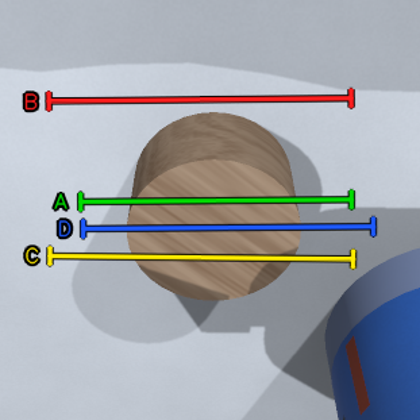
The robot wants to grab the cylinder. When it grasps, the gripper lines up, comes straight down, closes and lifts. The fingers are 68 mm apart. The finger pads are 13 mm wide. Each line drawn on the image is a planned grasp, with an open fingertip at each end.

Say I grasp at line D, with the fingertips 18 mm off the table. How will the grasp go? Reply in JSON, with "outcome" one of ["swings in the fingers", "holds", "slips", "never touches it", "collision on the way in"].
{"outcome": "holds"}
